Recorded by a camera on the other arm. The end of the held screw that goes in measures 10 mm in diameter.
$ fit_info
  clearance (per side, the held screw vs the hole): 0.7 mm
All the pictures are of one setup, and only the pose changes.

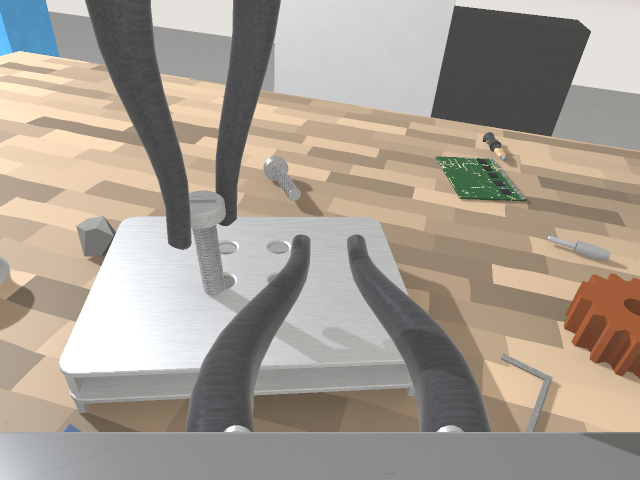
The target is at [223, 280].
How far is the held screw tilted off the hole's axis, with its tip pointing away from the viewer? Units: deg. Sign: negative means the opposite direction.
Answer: 2
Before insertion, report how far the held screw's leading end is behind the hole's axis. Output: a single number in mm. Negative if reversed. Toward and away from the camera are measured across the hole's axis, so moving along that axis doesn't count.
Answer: -6.1
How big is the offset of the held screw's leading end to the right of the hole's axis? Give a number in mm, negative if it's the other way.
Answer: -4.2

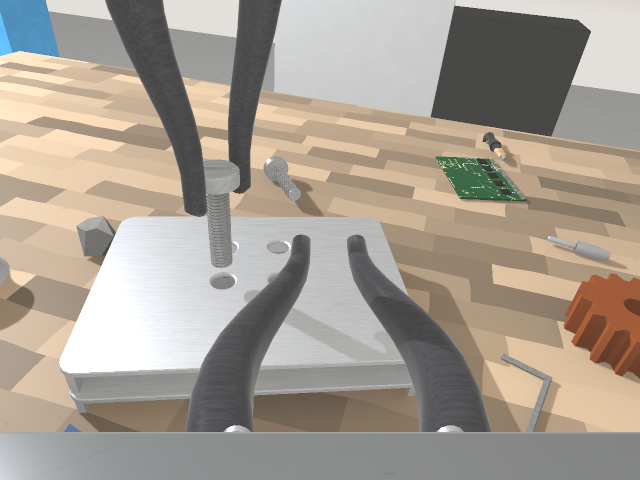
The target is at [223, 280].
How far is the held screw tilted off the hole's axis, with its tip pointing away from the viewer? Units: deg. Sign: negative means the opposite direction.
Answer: 0
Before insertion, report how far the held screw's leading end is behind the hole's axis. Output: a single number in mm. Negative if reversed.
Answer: 0.0
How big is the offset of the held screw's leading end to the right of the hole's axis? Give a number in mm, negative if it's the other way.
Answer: 0.0

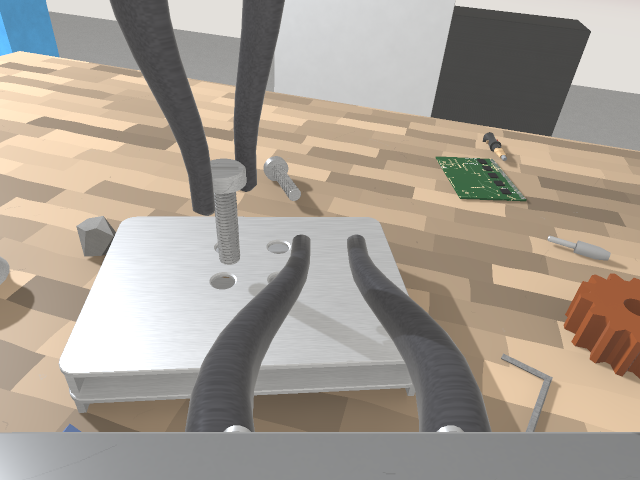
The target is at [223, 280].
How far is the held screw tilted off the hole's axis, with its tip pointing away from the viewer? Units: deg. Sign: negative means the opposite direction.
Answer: 1
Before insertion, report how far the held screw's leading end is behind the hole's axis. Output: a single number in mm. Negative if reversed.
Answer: 3.5
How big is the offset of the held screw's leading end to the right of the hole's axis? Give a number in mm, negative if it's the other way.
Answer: 3.7

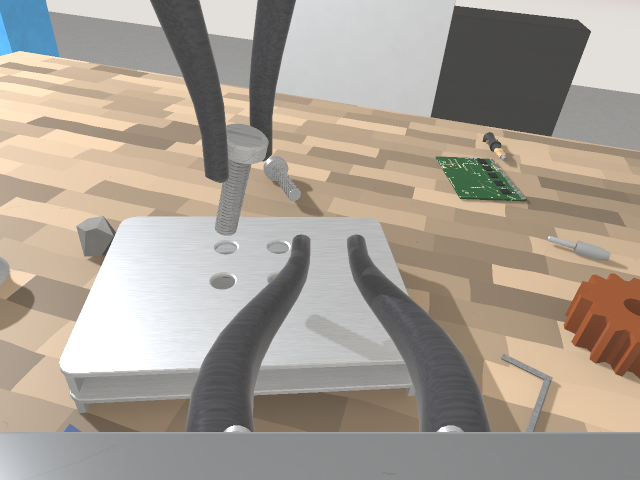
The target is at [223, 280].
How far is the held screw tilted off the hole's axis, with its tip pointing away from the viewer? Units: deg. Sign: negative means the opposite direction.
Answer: 8
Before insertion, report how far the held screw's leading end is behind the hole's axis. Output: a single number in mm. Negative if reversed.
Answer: 1.5
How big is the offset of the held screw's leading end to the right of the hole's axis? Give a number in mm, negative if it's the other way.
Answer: 2.5

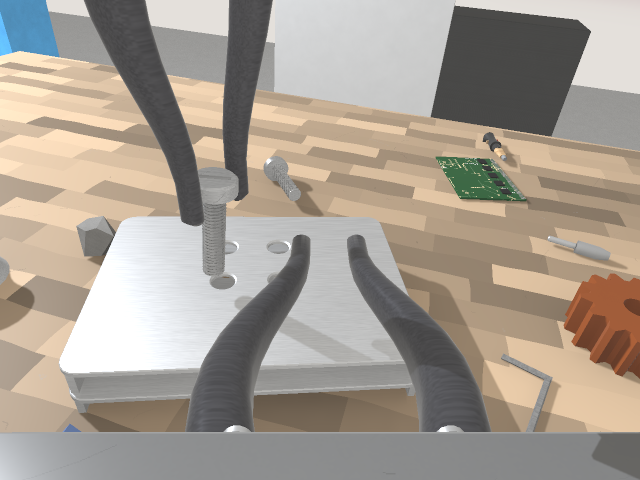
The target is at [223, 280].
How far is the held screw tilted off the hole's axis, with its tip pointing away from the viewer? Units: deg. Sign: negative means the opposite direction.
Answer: 2
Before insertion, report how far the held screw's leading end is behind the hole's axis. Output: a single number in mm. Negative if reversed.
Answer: -4.2
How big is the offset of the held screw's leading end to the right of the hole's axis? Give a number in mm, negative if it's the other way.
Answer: -3.9

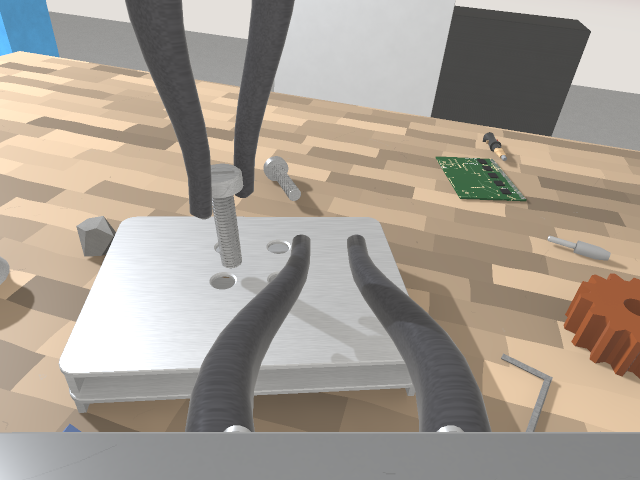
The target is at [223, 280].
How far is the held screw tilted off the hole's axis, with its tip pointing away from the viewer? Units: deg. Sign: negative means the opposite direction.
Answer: 0
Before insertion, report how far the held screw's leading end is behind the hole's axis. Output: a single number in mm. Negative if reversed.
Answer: 4.8
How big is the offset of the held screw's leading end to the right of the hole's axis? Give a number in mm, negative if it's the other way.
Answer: 4.7

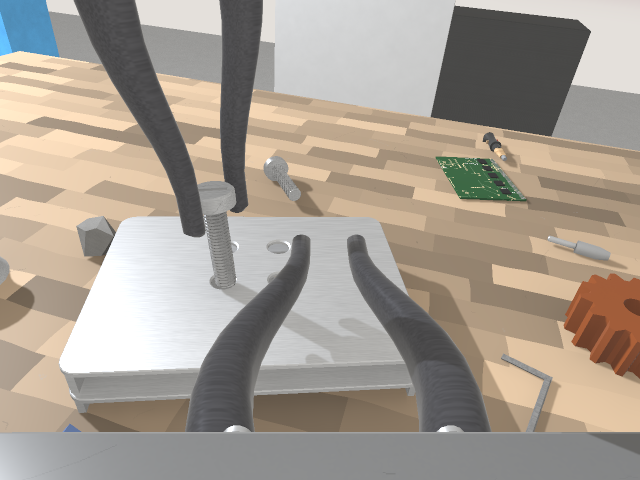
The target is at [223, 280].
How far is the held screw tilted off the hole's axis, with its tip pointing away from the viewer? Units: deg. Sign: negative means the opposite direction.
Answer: -4
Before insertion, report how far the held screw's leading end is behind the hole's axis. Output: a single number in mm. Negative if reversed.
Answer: -3.8
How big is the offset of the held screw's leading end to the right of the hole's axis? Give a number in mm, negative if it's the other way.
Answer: 1.3

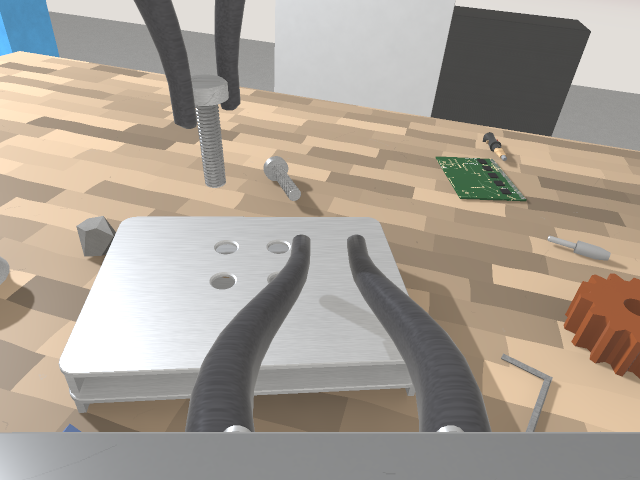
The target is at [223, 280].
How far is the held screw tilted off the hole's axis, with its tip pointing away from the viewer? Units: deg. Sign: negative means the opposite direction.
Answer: 2
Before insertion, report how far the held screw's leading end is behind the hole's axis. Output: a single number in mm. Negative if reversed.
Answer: 25.4
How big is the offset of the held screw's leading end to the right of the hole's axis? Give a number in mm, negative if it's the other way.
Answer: -0.4
